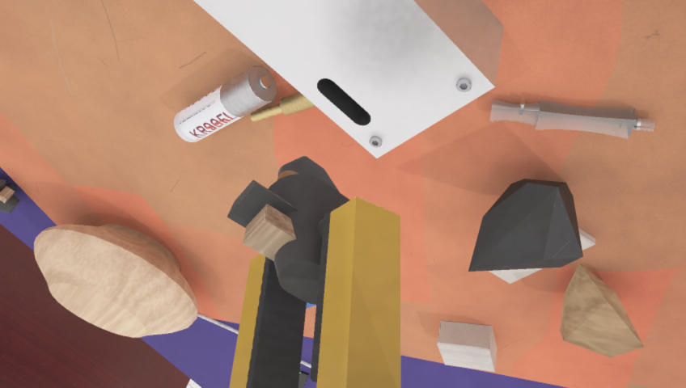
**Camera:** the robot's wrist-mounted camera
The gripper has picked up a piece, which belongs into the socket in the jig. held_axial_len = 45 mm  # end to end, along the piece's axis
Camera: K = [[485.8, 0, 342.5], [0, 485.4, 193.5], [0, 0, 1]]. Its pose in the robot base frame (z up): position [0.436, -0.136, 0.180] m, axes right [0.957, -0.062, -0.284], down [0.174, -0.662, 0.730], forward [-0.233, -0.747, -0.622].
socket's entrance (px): (344, 102)
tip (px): (312, 165)
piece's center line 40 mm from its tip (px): (310, 266)
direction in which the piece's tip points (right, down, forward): [-0.04, -0.55, 0.83]
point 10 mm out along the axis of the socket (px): (334, 124)
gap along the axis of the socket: 25.2 mm
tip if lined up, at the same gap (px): (317, 161)
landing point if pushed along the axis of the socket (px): (339, 107)
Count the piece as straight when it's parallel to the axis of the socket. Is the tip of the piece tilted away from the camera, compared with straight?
Yes
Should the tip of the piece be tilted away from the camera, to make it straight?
No
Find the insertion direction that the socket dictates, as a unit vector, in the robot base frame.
[0.00, 0.00, -1.00]
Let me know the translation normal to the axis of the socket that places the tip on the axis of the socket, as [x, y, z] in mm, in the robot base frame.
[1.6, 2.1, 0.0]
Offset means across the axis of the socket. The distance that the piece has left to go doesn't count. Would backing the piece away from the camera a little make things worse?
Yes
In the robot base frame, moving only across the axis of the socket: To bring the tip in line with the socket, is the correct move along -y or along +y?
+y
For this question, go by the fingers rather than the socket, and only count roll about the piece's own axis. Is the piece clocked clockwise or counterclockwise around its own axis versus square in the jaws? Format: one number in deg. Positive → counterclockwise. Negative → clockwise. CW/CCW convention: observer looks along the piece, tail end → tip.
-1
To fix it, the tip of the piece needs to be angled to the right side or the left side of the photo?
It needs to be angled to the right side.
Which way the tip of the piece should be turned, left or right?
It should be turned to the right.
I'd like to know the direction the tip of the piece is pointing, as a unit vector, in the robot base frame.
[-0.33, -0.26, -0.91]
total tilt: 25°
